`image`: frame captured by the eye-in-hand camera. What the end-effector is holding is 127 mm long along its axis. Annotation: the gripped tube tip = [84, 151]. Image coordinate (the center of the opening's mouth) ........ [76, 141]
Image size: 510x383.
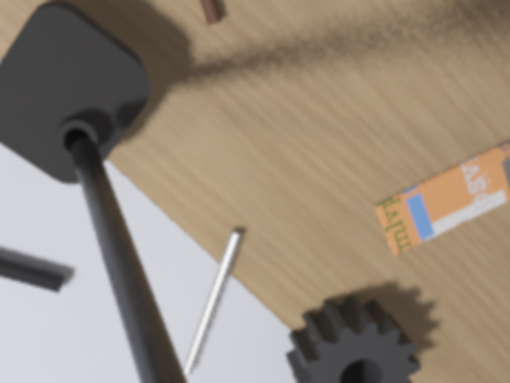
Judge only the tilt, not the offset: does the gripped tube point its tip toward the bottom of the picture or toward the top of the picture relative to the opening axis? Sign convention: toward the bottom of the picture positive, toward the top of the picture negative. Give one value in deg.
-7
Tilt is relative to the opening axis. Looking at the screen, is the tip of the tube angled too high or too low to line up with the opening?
Too high
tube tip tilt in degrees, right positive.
-7
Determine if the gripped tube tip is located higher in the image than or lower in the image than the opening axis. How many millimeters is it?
0 mm
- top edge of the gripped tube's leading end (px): [84, 138]
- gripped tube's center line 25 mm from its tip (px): [98, 191]
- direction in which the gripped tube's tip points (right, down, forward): [-0.24, -0.53, 0.82]
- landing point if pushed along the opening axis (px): [85, 140]
